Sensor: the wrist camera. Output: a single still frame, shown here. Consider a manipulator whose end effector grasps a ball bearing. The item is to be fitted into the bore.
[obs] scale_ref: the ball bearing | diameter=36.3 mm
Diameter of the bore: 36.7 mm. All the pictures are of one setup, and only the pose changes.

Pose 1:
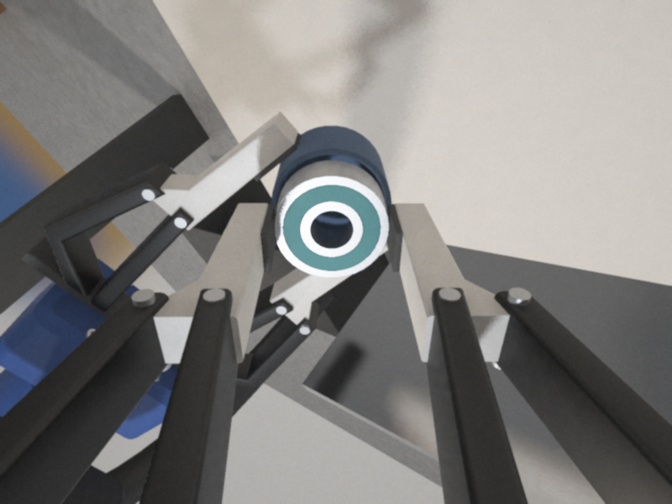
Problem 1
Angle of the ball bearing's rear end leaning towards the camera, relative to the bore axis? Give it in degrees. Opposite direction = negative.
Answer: 0

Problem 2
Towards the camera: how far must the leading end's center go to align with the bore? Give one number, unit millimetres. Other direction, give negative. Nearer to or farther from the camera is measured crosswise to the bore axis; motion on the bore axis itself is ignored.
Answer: 0.0

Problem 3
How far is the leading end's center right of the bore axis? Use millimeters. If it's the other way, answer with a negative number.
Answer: 0.0

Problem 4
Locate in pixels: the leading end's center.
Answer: (331, 211)

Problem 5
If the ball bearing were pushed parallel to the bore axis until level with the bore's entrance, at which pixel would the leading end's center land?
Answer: (331, 206)

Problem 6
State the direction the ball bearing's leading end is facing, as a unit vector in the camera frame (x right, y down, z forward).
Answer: [-0.01, -0.52, 0.86]

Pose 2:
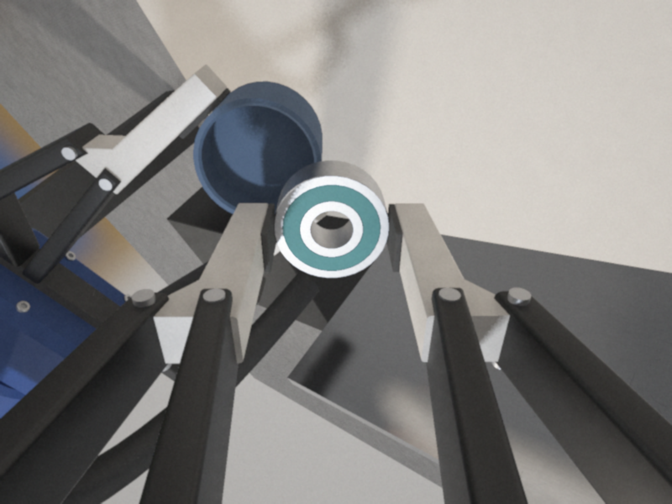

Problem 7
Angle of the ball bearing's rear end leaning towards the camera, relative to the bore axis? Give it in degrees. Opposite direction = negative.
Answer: 0

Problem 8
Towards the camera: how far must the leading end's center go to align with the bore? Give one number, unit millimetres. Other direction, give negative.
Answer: +10.8

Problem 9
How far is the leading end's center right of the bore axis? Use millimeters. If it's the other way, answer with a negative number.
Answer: +26.5

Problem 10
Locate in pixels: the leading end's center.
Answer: (331, 211)

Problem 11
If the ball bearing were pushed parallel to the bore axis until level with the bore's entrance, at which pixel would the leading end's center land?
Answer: (331, 207)

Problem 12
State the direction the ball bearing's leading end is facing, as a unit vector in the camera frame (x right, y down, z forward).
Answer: [-0.01, -0.52, 0.86]

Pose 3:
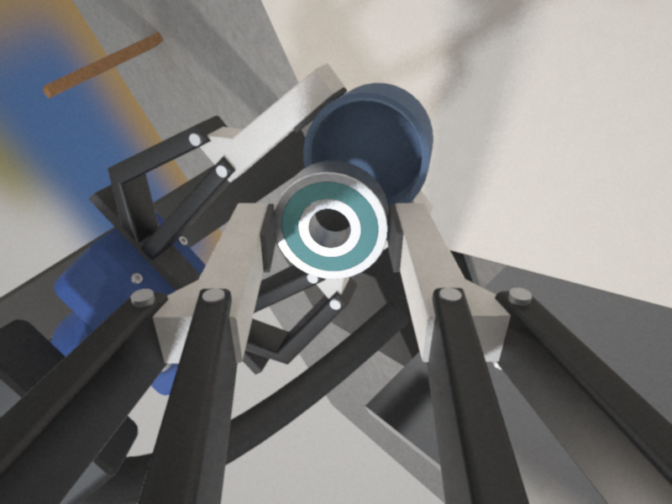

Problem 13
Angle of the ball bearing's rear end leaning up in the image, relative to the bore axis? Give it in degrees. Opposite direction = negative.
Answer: 0

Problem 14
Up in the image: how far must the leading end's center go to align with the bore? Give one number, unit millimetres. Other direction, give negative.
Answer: +17.8

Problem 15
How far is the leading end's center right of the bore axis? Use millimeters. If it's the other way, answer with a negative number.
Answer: -8.9

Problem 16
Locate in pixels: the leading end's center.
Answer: (334, 213)

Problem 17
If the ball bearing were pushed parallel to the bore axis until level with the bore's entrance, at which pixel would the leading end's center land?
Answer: (337, 208)

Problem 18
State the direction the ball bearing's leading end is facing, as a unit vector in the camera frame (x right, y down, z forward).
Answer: [0.13, -0.45, 0.88]

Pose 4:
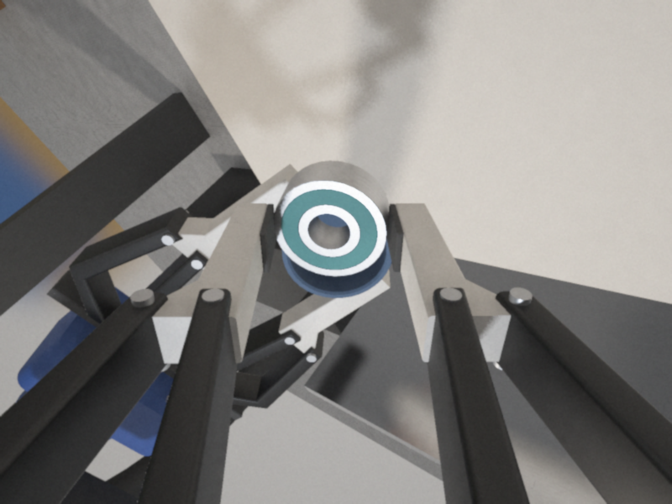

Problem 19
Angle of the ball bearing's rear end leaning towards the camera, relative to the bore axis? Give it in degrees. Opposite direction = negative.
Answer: -5

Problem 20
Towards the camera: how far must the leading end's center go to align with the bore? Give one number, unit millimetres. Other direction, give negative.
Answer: -21.5

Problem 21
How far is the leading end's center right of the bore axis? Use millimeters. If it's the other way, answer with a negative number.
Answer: -0.3

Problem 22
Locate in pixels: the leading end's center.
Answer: (335, 210)

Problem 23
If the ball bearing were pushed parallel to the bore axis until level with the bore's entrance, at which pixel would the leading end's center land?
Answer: (335, 202)

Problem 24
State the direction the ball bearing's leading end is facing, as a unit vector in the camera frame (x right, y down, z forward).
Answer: [0.16, -0.60, 0.79]

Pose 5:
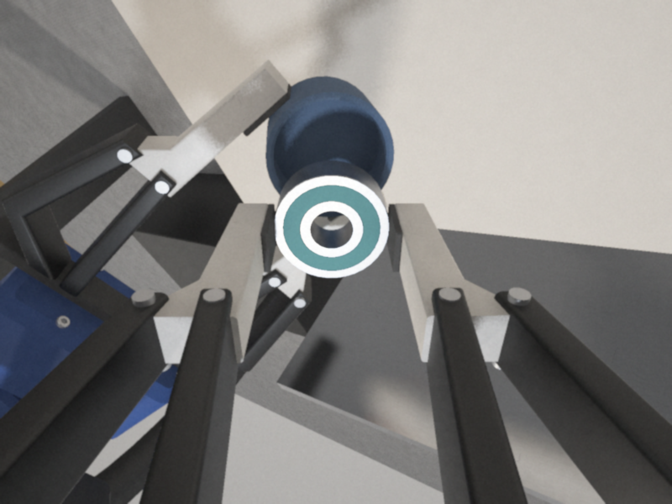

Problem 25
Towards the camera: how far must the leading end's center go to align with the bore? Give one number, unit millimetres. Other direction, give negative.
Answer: +17.2

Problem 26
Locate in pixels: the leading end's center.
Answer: (331, 211)

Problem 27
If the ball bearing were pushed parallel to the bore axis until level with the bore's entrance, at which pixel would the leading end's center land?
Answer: (330, 209)

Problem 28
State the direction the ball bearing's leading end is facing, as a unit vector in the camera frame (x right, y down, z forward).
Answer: [-0.01, -0.52, 0.86]

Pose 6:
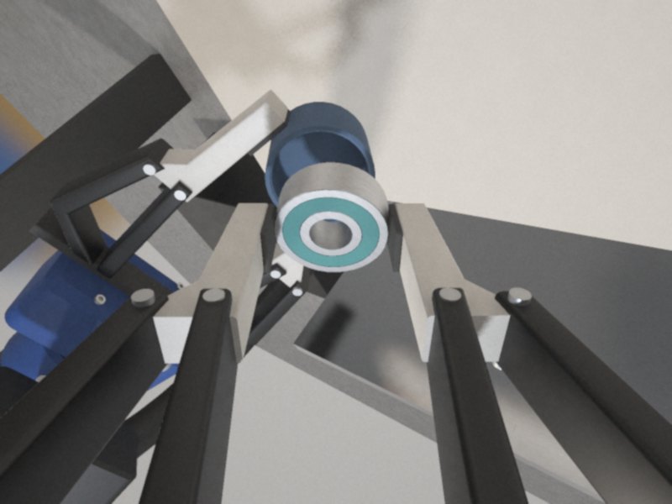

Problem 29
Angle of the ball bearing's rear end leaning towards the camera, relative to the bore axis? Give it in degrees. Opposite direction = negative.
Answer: -11

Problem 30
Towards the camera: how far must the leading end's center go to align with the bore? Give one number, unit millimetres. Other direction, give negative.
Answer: -0.7

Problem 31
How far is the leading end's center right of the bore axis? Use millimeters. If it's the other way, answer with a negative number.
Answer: +3.9

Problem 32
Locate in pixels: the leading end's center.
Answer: (333, 207)

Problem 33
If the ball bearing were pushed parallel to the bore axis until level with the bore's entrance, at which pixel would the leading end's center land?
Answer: (331, 177)

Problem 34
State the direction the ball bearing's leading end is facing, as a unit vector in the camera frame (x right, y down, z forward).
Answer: [0.06, -0.73, 0.69]

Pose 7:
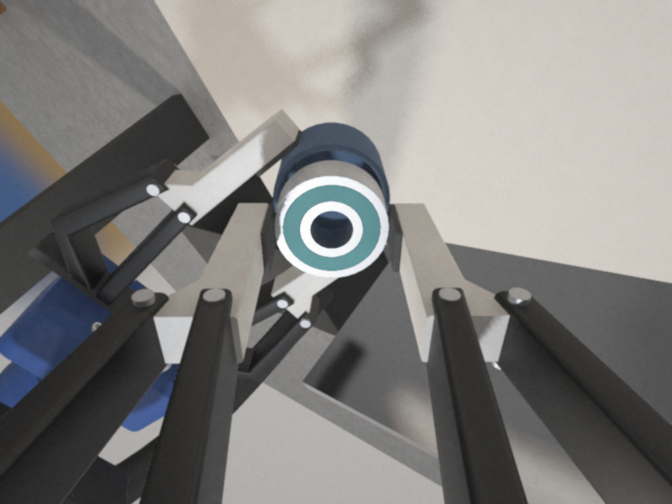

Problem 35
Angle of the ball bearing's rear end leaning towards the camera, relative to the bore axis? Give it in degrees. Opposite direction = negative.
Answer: 0

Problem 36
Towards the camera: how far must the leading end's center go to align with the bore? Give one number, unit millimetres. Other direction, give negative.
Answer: -0.1

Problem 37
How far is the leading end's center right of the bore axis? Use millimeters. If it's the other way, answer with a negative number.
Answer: 0.0

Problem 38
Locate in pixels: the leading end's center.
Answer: (331, 211)

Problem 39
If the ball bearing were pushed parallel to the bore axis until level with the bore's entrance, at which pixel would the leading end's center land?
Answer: (331, 201)

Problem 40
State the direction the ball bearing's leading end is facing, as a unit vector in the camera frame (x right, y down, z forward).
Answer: [-0.01, -0.52, 0.86]
